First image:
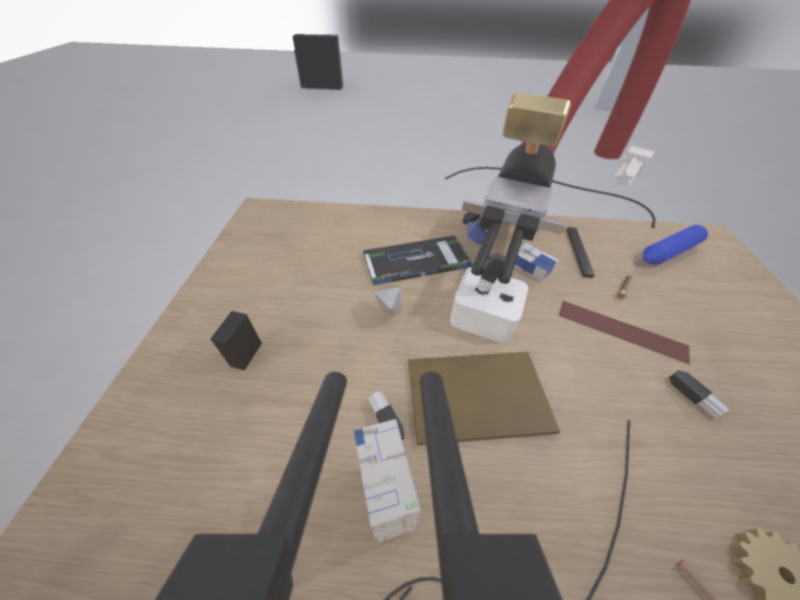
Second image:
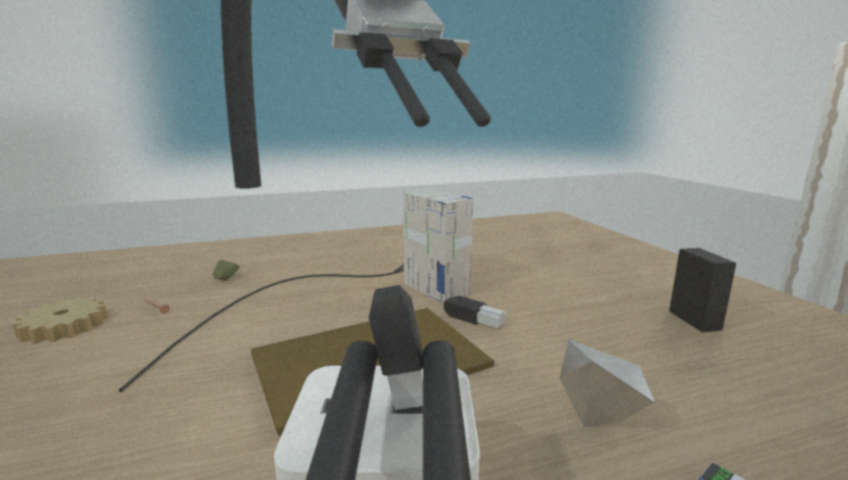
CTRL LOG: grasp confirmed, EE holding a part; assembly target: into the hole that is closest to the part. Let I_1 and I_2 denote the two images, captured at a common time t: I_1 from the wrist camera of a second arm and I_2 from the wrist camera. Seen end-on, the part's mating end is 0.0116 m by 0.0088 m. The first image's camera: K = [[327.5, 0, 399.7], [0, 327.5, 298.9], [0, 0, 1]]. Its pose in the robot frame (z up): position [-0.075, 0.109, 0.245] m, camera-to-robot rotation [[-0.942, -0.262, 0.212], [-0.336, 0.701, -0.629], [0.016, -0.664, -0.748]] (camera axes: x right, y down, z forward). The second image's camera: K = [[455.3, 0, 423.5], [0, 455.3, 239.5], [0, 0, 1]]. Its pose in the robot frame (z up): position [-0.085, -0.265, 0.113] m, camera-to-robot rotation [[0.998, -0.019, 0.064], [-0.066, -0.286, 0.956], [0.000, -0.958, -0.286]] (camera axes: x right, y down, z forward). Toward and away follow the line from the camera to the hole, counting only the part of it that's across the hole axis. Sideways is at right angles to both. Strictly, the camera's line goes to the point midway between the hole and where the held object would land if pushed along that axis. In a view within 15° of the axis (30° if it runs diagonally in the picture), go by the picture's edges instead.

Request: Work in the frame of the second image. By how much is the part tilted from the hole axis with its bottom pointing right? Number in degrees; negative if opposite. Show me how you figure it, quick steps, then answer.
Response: Bottom at (411, 401)
30 mm back along its center line: (394, 325)
If it were straight, that would be at (411, 324)
The difference has a component of 16.6 px left
At about 3.02 px/mm, that's 16.6 / 3.02 = 5.5 mm
Its tail end leans asin(5.5 / 30) = 11° that way, so its bottom points right
Final answer: +11

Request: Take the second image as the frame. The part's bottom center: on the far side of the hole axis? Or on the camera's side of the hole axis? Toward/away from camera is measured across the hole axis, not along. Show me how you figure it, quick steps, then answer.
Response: The second image: bottom at (411, 401), hole at (410, 405)
The first image: bottom at (482, 287), hole at (482, 289)
Let g be the gap along the axis, d the offset away from the second image's camera, and s the offset to the right in the second image
s ≈ 0.5 mm
In the second image it looks 1.4 mm out along the axis: 0.8 g + 0.6 d = 1.4
In the first image it looks 2.4 mm out along the axis: 0.71 g - 0.7 d + 0.01 s = 2.4
Solving: g = 2.5 mm, d = -0.9 mm
Final answer: Camera's side

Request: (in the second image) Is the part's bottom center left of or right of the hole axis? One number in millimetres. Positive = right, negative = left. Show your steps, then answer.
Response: Bottom at (411, 401), hole at (410, 405)
Gap along the axis ≈ 2.4 mm
Pushed straight in, it lands at (412, 407)
Its miss has a component of 1.5 px right
Scale that way ≈ 2.84 px/mm
Offset = 1.5 / 2.84 = 0.5 mm
Final answer: +0.5

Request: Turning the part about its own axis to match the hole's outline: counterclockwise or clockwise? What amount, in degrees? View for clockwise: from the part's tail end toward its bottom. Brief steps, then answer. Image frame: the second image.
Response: Across its bottom, its midline runs from (395, 404) to (428, 399)
Matched to the hole, that would run from (395, 404) to (428, 399)
So it's rolled about 0°
Final answer: 0 degrees
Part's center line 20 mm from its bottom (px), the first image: (490, 274)
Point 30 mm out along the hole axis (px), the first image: (488, 267)
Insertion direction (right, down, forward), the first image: [-0.02, 0.66, 0.75]
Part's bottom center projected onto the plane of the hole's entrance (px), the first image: (481, 289)

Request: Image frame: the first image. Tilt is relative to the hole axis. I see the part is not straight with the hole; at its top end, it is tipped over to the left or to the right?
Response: It is tipped to the right.
